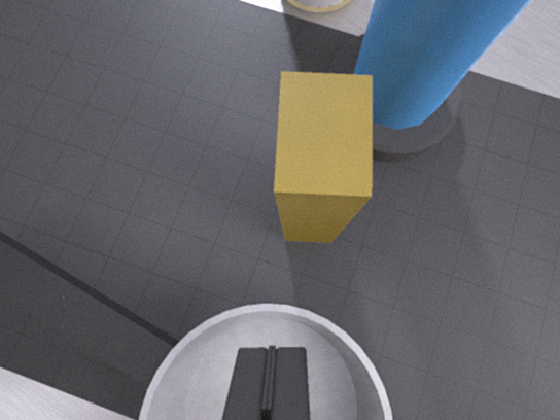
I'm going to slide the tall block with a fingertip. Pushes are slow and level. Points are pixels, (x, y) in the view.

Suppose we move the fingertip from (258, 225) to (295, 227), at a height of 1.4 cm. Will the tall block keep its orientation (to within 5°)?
No.
